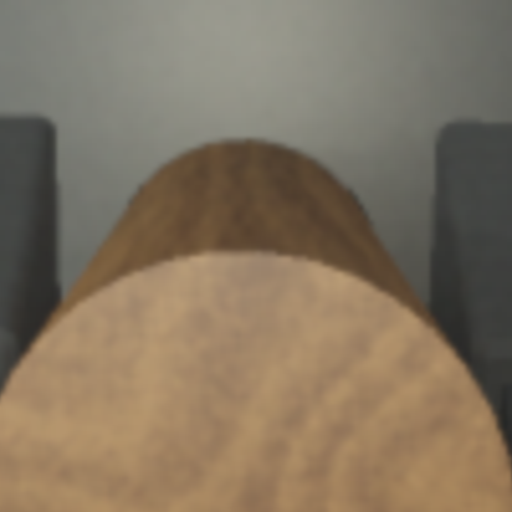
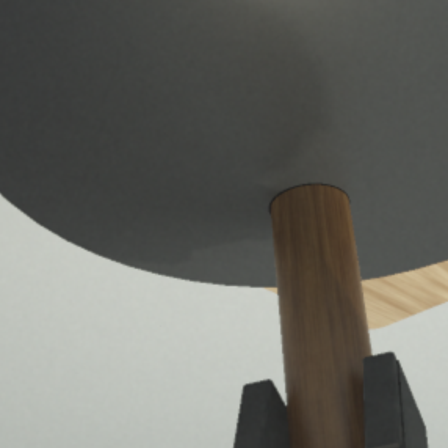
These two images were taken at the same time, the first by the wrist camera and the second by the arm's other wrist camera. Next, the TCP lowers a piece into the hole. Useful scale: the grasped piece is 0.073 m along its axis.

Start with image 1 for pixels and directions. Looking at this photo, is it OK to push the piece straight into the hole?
Yes. It's lined up and straight, so push it straight in.
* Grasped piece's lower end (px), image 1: [243, 270]
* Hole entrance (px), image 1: [244, 272]
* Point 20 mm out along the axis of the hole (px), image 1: [244, 312]
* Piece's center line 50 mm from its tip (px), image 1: [242, 400]
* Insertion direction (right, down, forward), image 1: [0.06, 0.03, 1.00]
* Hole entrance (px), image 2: [309, 206]
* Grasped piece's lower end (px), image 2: [310, 207]
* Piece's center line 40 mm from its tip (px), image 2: [333, 404]
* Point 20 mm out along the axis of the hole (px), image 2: [320, 296]
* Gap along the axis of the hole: 0 mm
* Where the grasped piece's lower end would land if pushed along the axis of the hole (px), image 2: [310, 206]
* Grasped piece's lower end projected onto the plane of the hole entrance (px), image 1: [243, 270]

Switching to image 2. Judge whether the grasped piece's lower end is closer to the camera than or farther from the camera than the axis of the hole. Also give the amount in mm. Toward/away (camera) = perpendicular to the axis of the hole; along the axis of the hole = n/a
0 mm

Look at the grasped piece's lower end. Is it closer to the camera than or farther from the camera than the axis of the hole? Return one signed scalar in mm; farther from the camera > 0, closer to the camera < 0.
0
